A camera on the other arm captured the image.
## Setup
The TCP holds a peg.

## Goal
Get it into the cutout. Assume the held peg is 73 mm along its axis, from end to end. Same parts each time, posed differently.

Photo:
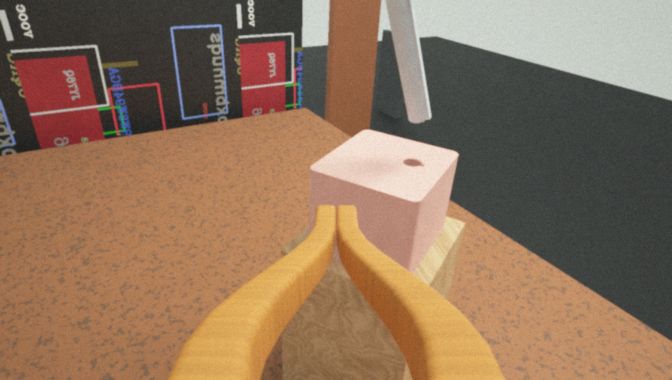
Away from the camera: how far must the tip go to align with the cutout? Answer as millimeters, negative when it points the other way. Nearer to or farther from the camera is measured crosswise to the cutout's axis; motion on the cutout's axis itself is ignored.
0.0

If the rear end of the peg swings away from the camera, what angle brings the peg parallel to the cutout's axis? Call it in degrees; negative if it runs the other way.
14

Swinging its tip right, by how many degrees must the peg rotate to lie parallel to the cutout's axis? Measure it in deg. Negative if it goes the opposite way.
-16

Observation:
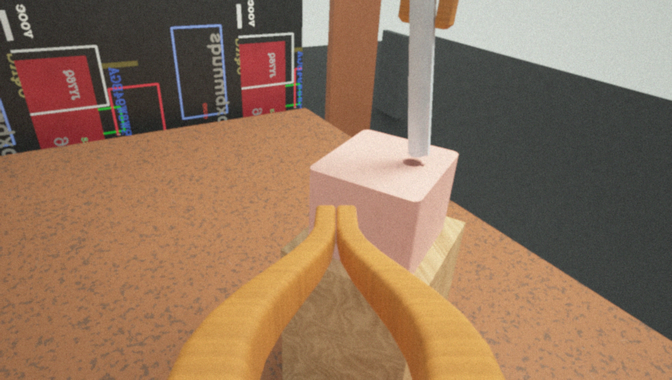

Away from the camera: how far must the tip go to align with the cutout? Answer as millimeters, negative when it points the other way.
0.4

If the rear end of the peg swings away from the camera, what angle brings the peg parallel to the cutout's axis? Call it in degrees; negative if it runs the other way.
7

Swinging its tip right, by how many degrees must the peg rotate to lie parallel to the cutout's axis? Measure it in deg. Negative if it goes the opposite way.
-6

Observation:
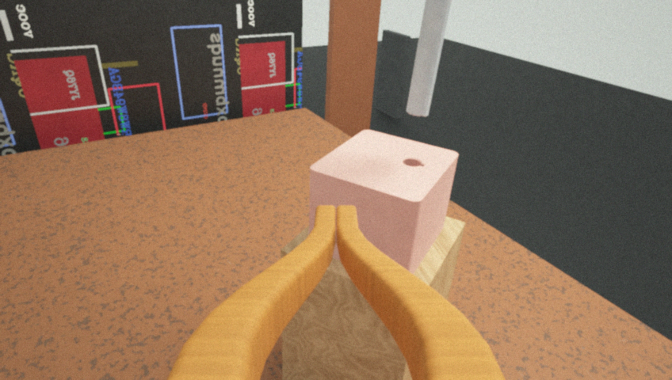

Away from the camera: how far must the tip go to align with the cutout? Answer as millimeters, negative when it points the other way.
1.4

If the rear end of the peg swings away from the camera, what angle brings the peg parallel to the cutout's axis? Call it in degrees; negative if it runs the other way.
1

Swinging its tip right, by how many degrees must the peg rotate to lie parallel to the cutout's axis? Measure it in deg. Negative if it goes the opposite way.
2
